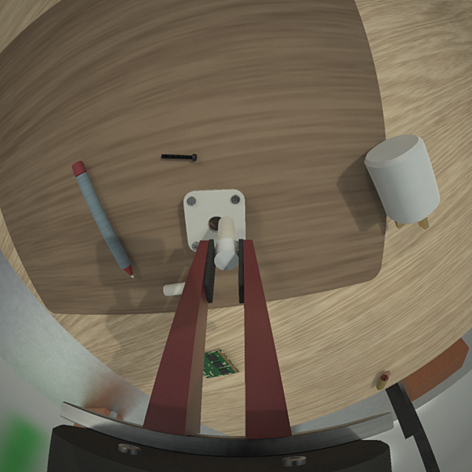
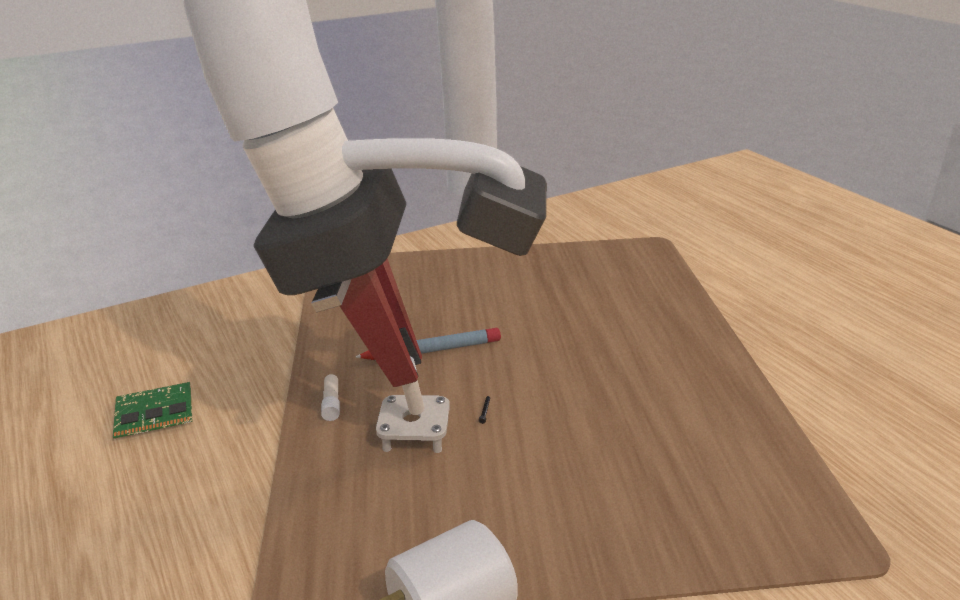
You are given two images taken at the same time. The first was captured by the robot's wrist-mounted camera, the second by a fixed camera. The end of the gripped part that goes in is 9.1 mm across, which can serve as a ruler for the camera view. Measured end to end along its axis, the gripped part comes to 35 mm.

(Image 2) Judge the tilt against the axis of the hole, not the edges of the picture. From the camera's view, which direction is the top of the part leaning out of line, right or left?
Left
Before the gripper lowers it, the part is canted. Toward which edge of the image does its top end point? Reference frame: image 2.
Left
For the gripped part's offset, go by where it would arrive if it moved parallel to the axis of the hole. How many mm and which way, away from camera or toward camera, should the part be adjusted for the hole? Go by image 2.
7.6 mm away from the camera.
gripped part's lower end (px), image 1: [226, 222]
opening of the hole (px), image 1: [216, 224]
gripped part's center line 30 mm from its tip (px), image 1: [226, 253]
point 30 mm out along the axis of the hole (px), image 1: [210, 246]
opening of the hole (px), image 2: [411, 415]
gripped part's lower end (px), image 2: [417, 410]
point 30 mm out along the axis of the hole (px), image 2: [408, 374]
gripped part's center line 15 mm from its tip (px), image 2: [411, 390]
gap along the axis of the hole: 9.6 mm
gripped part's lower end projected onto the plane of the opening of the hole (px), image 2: [418, 423]
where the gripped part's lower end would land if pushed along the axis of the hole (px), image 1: [227, 217]
